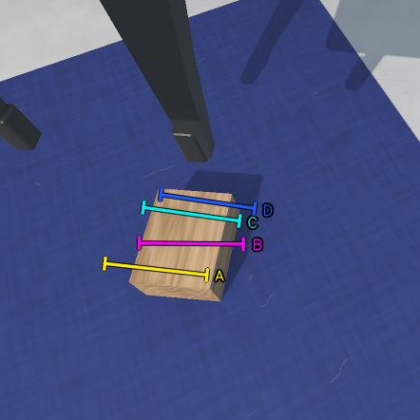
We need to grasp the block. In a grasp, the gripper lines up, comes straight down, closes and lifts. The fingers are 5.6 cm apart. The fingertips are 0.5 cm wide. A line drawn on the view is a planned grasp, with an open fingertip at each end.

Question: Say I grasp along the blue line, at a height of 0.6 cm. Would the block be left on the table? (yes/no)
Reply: yes
